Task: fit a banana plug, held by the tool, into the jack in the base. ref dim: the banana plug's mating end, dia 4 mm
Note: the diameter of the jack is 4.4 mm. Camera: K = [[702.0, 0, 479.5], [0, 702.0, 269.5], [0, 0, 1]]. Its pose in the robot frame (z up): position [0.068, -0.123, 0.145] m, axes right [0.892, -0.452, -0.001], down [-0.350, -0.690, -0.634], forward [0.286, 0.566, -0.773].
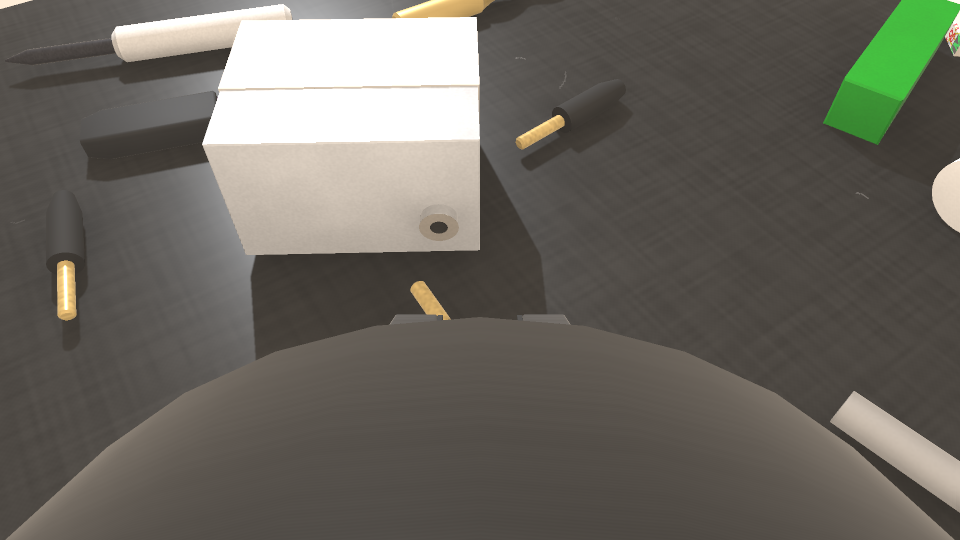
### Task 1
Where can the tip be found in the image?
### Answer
(416, 285)
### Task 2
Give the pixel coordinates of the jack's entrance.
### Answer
(438, 227)
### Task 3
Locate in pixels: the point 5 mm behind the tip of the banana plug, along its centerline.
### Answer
(426, 299)
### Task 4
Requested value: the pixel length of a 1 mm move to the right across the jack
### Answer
4.0
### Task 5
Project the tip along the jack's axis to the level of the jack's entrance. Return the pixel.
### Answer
(418, 243)
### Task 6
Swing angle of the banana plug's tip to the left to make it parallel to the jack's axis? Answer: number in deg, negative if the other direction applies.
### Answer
-29
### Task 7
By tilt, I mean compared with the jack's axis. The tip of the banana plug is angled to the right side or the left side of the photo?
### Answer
It is angled to the left side.
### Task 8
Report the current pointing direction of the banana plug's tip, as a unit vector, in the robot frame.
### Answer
[-0.07, 1.00, -0.03]
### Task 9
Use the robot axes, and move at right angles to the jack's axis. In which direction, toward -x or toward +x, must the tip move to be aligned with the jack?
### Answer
+x
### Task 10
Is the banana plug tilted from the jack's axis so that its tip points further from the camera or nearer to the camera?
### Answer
further
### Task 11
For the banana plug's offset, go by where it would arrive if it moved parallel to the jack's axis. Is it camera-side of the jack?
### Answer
No.
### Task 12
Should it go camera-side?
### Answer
Yes.
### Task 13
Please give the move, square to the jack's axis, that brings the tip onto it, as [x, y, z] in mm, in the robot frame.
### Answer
[5.0, -2.4, 5.9]
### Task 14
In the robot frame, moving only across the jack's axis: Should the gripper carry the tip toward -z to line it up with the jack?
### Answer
no
